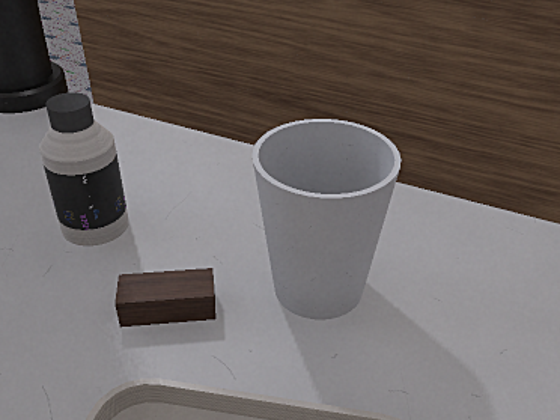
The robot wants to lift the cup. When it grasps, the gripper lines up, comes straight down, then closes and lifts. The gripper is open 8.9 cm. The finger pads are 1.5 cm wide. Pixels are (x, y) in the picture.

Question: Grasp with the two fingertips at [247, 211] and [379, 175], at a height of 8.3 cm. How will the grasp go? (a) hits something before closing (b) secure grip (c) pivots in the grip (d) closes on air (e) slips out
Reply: a
